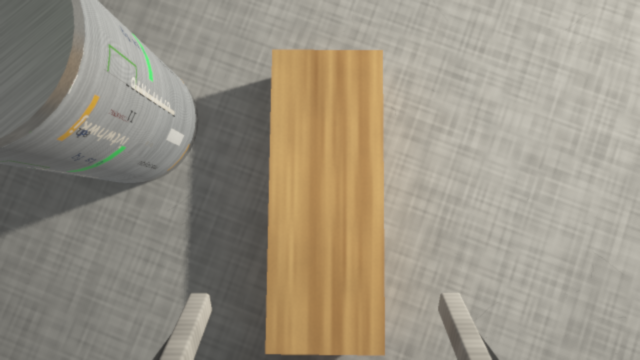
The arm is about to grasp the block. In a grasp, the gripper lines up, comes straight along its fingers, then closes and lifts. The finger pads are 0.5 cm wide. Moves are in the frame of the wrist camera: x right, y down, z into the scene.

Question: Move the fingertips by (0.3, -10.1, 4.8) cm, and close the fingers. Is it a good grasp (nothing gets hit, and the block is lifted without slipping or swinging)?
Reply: No.

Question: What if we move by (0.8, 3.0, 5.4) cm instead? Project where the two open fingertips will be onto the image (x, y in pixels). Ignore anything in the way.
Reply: (260, 326) and (418, 326)

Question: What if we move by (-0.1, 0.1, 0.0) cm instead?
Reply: (207, 305) and (434, 305)

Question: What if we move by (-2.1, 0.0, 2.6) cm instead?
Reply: (179, 280) and (366, 280)

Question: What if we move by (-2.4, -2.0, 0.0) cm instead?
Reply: (139, 241) and (366, 240)

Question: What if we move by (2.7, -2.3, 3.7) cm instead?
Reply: (296, 222) and (473, 222)

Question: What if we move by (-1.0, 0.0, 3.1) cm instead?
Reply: (207, 277) and (390, 277)
